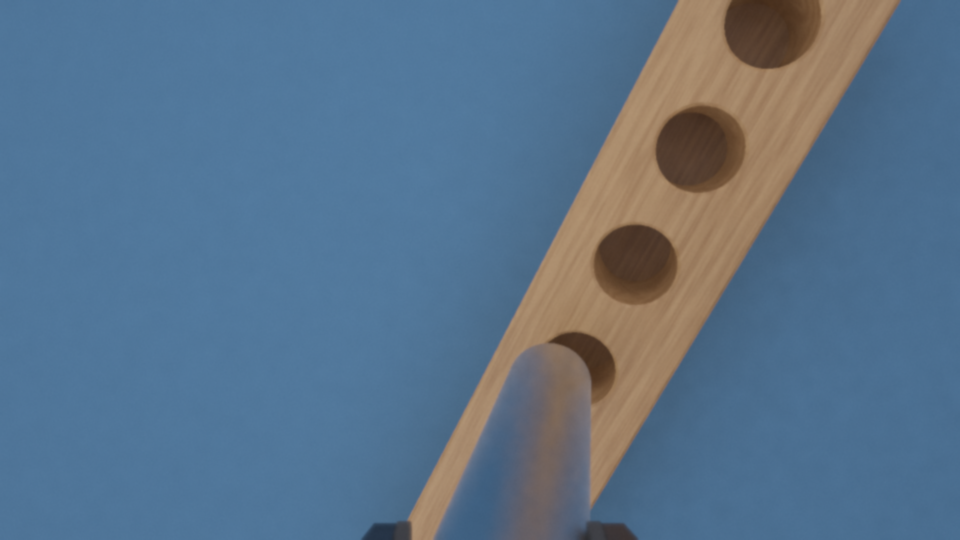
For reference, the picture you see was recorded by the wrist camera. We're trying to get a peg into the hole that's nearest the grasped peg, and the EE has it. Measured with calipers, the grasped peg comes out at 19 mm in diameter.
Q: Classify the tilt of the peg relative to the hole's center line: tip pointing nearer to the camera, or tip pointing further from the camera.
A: Further
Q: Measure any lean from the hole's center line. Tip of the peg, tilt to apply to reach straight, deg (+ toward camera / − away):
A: 4°
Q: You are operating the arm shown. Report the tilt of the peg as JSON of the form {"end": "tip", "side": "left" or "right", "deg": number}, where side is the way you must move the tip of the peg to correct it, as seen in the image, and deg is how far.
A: {"end": "tip", "side": "right", "deg": 2}
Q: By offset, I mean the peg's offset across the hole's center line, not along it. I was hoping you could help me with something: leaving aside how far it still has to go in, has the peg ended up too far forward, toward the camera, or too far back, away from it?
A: forward
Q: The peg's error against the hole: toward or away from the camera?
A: Toward
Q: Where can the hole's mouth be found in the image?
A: (575, 370)
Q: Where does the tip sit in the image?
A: (549, 383)
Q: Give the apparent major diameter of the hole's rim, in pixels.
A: 80 px
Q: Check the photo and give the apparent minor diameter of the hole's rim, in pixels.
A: 74 px
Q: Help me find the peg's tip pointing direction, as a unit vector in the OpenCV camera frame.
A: [0.16, -0.12, 0.98]
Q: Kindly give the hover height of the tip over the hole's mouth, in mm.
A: 16.7 mm
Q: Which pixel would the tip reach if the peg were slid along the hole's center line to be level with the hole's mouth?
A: (556, 361)
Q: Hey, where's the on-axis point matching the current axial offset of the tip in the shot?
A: (569, 394)
